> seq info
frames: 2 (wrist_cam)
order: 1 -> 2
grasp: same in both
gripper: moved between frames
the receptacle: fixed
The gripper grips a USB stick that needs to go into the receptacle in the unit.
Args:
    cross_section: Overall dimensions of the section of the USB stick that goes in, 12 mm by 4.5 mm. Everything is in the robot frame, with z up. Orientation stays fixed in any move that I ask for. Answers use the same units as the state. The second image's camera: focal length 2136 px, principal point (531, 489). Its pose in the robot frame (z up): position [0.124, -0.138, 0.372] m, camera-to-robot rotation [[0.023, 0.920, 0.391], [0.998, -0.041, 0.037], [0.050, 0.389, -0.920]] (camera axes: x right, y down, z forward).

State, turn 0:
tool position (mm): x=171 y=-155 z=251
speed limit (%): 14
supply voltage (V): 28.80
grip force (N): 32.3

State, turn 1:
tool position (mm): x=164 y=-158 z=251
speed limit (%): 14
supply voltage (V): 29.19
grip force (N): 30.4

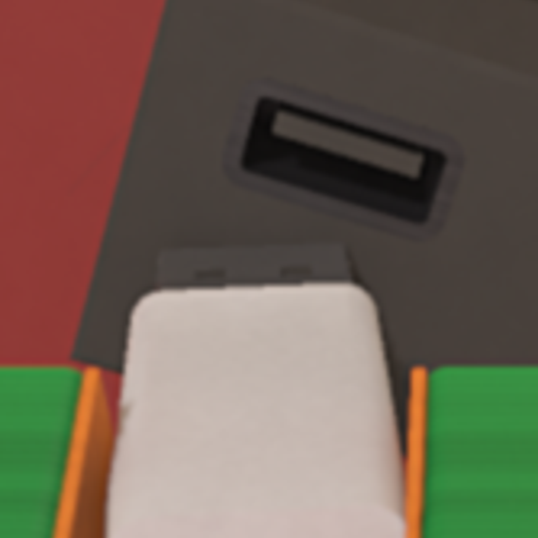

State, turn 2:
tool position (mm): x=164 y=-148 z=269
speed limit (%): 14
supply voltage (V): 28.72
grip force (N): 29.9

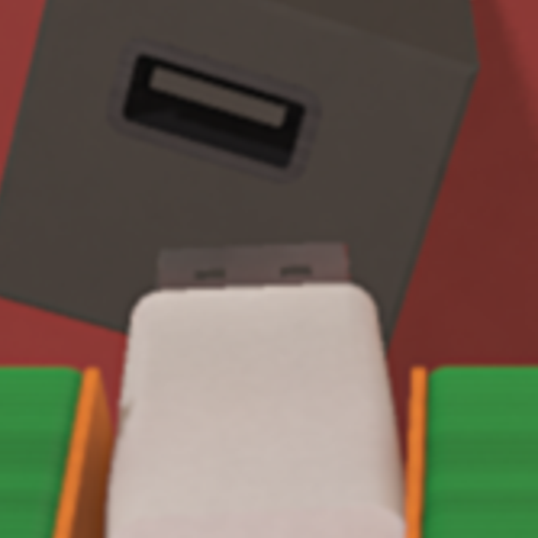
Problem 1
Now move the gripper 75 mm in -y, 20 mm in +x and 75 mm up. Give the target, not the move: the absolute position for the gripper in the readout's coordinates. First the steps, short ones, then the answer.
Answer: Now at x=164 y=-148 z=269
Move by x=20 y=-75 z=75
x: 164 + 20 = 184
y: -148 - 75 = -223
z: 269 + 75 = 344
Answer: x=184 y=-223 z=344
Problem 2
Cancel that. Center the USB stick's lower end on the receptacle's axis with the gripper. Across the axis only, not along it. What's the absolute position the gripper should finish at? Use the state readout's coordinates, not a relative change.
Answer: x=157 y=-152 z=269
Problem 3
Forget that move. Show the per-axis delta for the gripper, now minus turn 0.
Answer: x=-7 y=7 z=18
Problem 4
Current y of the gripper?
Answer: -148
